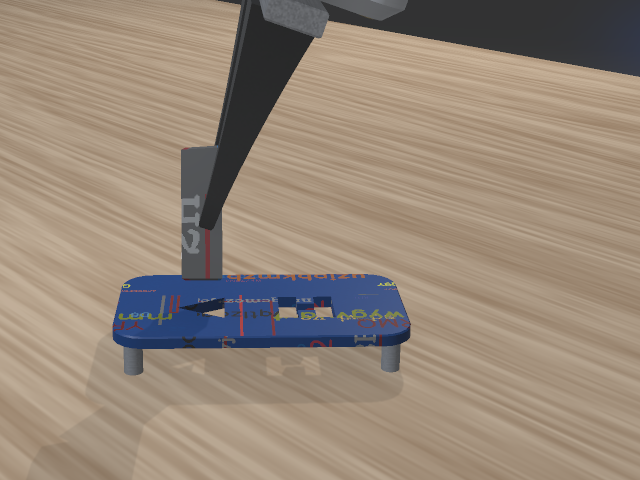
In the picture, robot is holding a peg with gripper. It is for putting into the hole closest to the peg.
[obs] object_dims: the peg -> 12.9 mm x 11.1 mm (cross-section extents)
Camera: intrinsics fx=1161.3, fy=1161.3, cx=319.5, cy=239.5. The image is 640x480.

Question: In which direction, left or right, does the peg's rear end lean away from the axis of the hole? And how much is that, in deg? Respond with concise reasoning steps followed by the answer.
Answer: Leading end at (209, 280)
30 mm back along its center line: (208, 171)
If it were straight, that would be at (208, 174)
The difference has a component of 0.2 px right
At about 3.71 px/mm, that's 0.2 / 3.71 = 0.1 mm
Its rear end leans asin(0.1 / 30) = 0° that way
Final answer: 0°

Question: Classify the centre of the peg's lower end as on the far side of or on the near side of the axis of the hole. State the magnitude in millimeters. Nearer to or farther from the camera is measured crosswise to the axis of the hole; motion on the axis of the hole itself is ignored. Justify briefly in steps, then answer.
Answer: Leading end at (209, 280), hole at (208, 307)
Gap along the axis ≈ 6.6 mm
Pushed straight in, it lands at (209, 302)
Its miss has a component of 4.8 px to the far side
Scale that way ≈ 1.35 px/mm
Offset = 4.8 / 1.35 = 3.6 mm
Final answer: Far side, 3.6 mm

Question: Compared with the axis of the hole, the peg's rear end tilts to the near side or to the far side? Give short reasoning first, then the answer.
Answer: If it were straight, the peg would be seen about 69° from end-on
It's seen about 90° from end-on
Its rear end leans 90 - 69 = 21° to the far side, so its leading end points to the near side
Final answer: Far side
